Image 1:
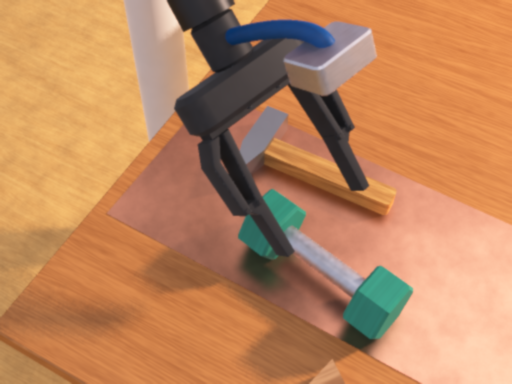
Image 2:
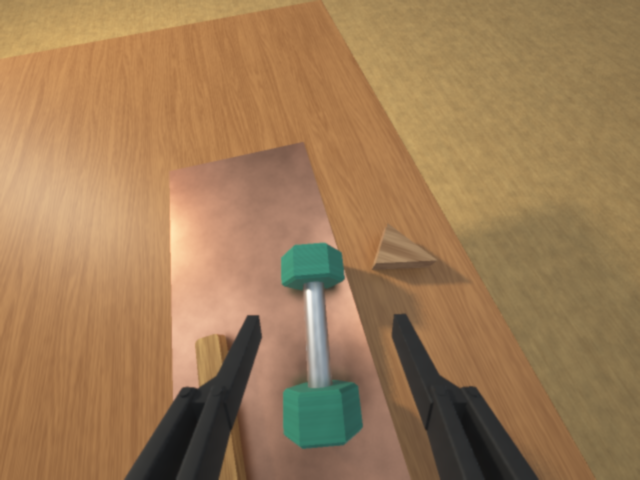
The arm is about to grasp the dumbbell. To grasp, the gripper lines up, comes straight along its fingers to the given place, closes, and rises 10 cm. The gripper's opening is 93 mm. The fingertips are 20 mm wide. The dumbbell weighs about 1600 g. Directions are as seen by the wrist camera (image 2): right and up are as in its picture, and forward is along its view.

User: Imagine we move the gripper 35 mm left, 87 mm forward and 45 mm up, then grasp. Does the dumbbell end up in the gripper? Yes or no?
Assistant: No

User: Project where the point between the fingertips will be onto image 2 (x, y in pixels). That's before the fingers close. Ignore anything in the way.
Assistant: (291, 254)
